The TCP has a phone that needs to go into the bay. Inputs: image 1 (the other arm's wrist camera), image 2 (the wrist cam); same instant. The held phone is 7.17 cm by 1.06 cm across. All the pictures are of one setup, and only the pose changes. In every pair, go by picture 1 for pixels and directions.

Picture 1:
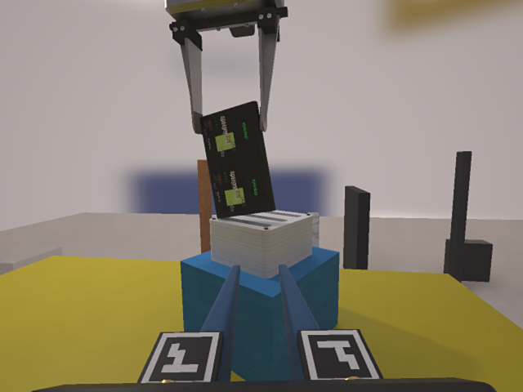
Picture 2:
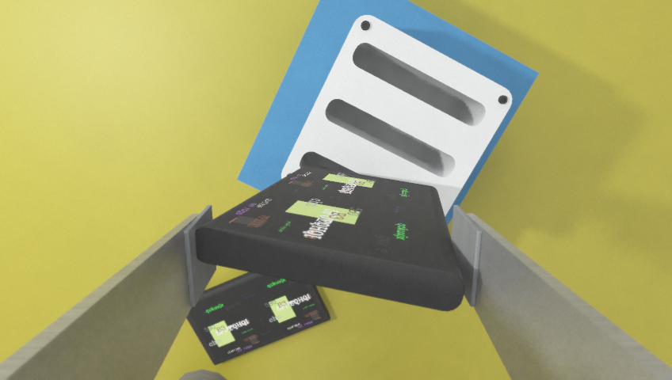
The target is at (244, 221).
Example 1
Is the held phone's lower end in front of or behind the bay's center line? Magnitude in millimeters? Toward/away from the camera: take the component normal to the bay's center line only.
behind, 3.5 mm
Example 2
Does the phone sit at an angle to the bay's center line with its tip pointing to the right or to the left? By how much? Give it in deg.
right, 9 degrees
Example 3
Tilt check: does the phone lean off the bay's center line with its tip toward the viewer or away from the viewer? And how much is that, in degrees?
toward, 6 degrees
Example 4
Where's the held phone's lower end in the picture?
(245, 214)
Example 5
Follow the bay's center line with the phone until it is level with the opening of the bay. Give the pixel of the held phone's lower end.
(245, 220)

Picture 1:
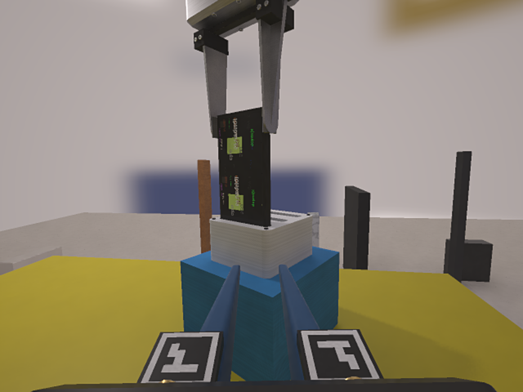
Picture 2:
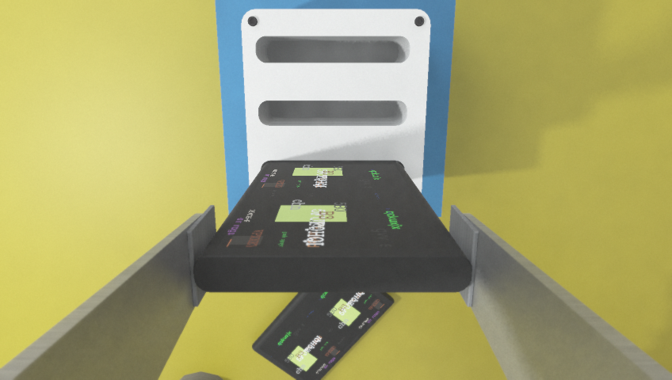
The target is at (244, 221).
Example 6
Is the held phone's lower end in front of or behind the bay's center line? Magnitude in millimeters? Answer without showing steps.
0.0 mm
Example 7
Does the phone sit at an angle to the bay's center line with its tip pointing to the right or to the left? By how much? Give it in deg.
0 degrees
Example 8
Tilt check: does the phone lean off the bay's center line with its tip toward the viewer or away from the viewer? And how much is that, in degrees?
0 degrees
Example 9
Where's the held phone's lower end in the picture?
(244, 221)
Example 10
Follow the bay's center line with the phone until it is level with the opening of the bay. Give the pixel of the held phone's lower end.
(244, 221)

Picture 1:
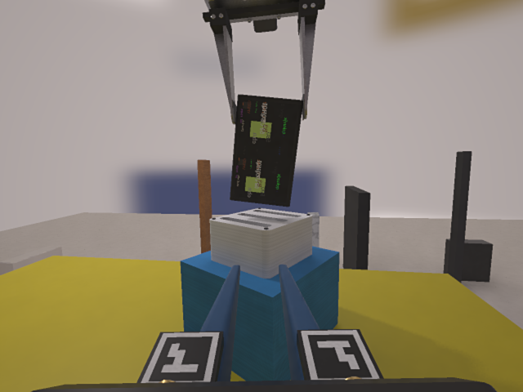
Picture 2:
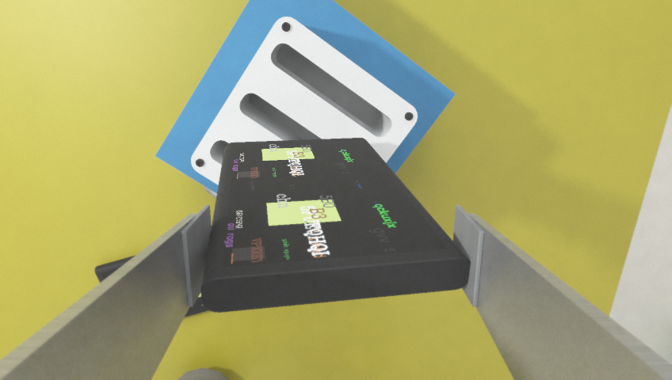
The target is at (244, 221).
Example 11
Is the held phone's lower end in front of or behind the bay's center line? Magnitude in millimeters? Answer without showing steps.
behind, 20.3 mm
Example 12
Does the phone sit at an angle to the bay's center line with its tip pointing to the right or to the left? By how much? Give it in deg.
left, 6 degrees
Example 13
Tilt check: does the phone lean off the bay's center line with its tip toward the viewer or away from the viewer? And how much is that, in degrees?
away, 6 degrees
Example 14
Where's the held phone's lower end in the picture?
(259, 202)
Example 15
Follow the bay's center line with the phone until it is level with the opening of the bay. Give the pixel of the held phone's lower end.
(259, 217)

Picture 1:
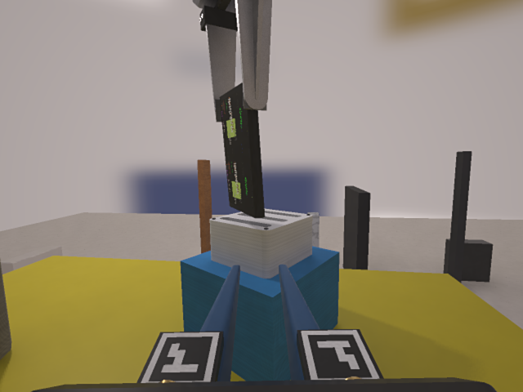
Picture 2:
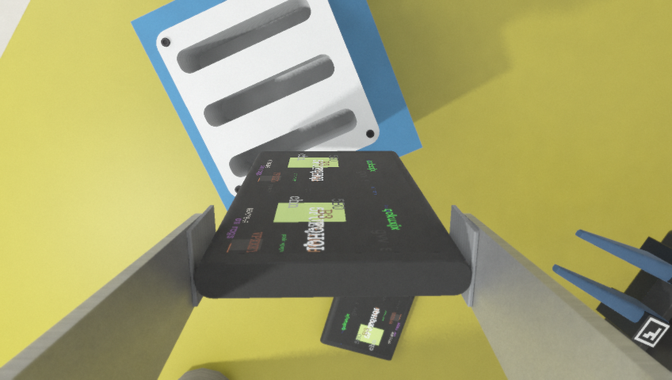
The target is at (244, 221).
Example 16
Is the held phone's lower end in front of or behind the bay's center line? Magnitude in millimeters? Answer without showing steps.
in front, 20.3 mm
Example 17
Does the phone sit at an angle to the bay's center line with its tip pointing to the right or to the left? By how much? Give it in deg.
right, 3 degrees
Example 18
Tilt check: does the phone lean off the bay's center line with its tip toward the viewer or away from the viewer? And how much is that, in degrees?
away, 3 degrees
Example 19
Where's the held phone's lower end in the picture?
(245, 210)
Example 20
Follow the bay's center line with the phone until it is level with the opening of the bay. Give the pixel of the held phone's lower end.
(245, 225)
